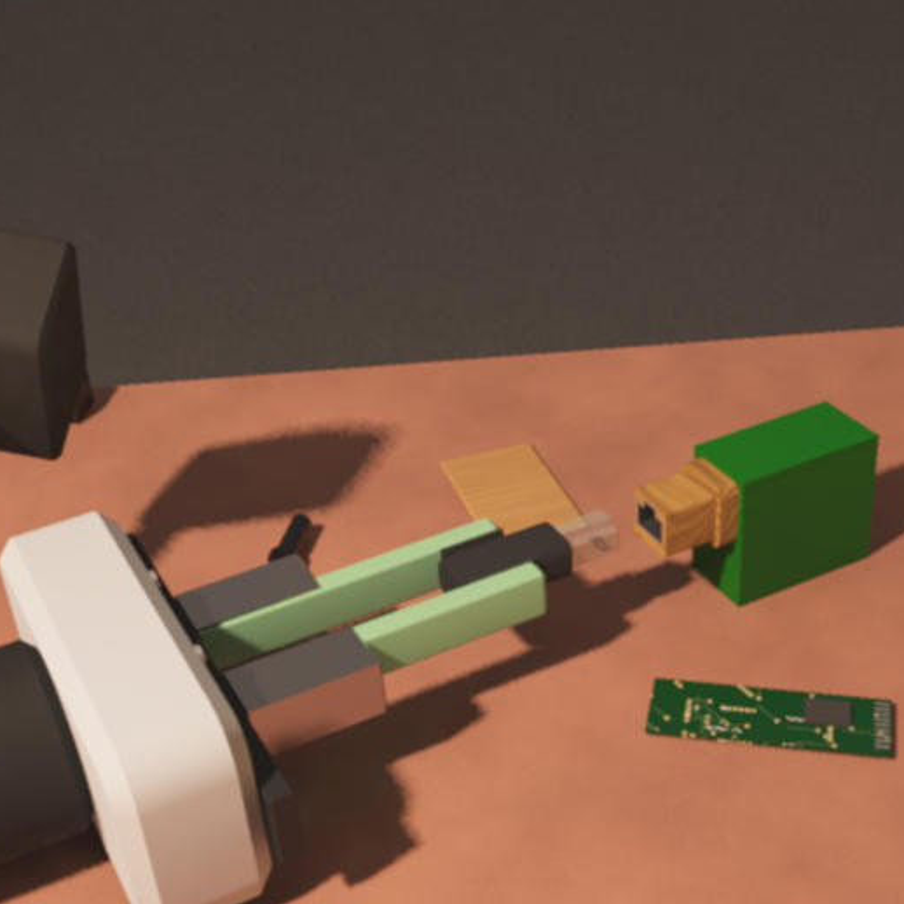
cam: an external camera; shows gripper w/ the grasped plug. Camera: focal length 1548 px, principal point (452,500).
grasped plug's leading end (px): (607,530)
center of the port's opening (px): (649,523)
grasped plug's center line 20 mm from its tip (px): (542,553)
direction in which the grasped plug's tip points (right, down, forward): [0.89, -0.30, 0.35]
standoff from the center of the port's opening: 11.3 mm
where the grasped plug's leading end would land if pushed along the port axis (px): (643,517)
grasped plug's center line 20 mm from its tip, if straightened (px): (542,553)
